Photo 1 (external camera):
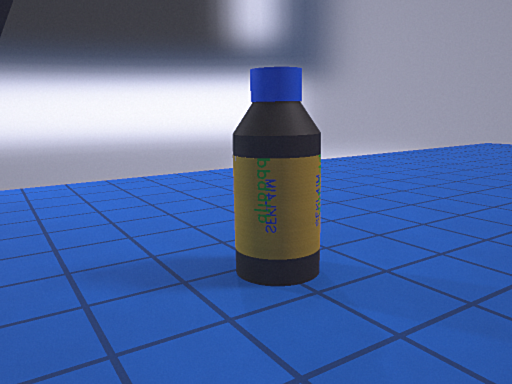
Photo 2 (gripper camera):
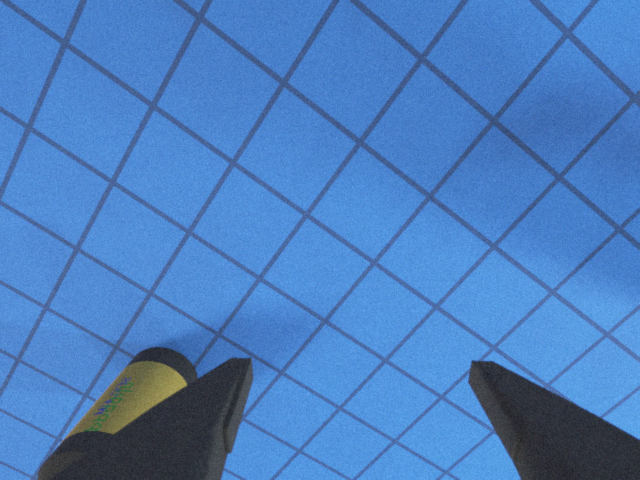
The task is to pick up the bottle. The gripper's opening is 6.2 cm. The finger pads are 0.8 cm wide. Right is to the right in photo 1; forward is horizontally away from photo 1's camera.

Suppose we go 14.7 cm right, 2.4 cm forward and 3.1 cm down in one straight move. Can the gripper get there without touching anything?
Yes
